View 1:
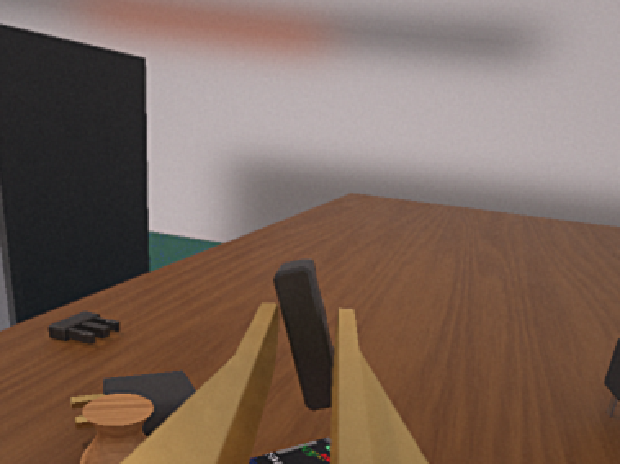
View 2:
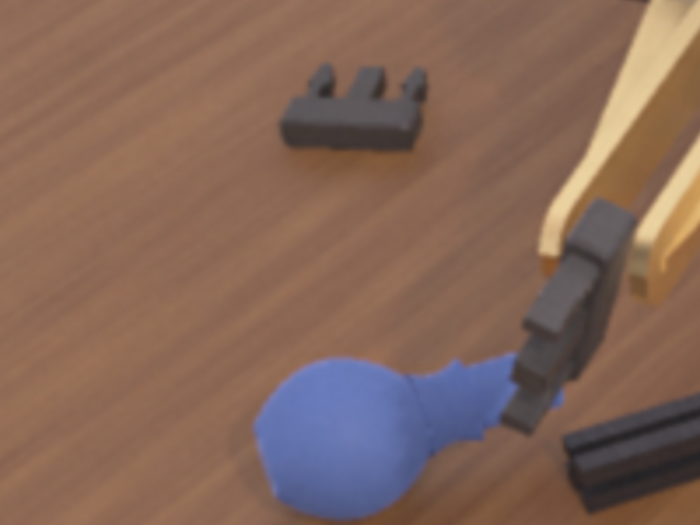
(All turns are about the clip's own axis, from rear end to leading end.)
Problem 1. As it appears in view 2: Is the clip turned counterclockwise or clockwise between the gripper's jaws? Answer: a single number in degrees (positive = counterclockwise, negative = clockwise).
-17

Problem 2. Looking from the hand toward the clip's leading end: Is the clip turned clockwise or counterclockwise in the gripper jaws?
counterclockwise

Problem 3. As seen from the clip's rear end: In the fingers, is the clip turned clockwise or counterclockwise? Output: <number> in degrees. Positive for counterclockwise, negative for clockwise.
17

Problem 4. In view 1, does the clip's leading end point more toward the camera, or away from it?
away
